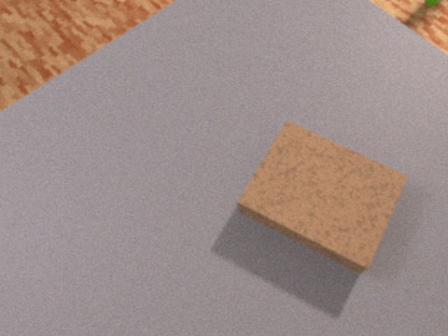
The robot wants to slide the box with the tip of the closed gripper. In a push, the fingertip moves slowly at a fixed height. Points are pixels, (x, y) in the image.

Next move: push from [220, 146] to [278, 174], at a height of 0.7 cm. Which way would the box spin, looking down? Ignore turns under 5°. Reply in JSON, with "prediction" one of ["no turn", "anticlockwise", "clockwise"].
{"prediction": "no turn"}
